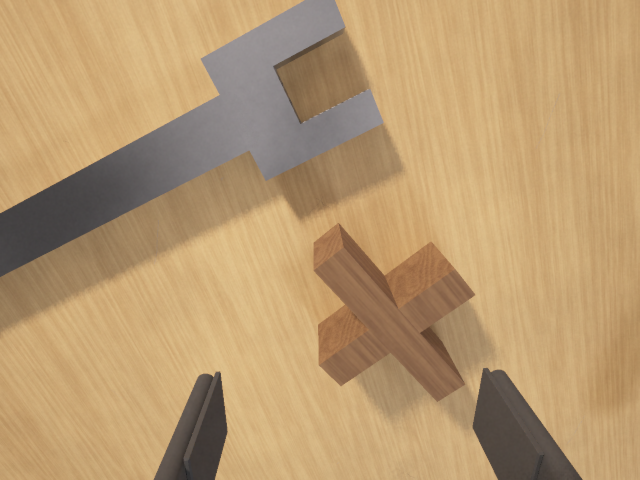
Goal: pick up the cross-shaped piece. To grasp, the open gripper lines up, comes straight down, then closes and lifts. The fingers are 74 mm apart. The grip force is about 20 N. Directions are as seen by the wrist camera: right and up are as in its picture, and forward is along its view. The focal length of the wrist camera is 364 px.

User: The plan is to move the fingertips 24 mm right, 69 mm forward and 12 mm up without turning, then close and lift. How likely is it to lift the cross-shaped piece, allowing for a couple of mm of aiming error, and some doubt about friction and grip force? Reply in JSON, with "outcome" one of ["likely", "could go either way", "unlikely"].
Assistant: {"outcome": "likely"}

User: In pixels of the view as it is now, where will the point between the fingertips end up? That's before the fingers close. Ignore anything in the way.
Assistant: (387, 311)
